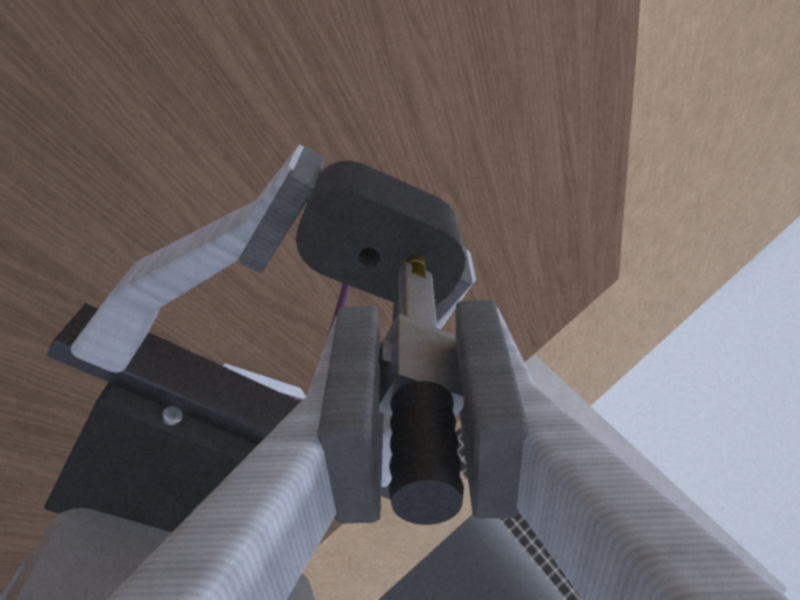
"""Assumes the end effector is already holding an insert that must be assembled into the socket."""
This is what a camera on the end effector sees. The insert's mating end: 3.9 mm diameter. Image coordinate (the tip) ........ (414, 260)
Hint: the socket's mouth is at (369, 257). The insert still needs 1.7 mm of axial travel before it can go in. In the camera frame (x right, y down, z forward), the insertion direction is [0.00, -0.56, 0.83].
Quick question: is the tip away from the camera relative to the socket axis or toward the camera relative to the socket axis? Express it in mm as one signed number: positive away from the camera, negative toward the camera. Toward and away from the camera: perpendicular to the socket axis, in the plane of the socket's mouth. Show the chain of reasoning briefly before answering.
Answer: Tip at (414, 260), socket at (369, 257)
Gap along the axis ≈ 1.7 mm
Pushed straight in, it lands at (414, 256)
Its miss has a component of 2.1 px toward the camera
Scale that way ≈ 4.56 px/mm
Offset = 2.1 / 4.56 = 0.5 mm
So: -0.5
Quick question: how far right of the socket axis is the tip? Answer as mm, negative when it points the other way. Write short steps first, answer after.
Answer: Tip at (414, 260), socket at (369, 257)
Gap along the axis ≈ 1.7 mm
Pushed straight in, it lands at (414, 256)
Its miss has a component of 45.2 px right
Scale that way ≈ 5.19 px/mm
Offset = 45.2 / 5.19 = 8.7 mm
So: 8.7
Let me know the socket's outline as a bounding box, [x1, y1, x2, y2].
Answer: [358, 247, 380, 267]
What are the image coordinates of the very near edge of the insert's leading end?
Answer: (415, 254)
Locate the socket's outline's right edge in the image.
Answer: (380, 257)
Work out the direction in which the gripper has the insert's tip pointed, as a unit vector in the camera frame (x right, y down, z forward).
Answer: [0.00, -0.56, 0.83]
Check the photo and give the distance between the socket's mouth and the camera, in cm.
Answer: 10.4 cm
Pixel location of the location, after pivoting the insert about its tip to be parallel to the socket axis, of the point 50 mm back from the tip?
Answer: (425, 479)
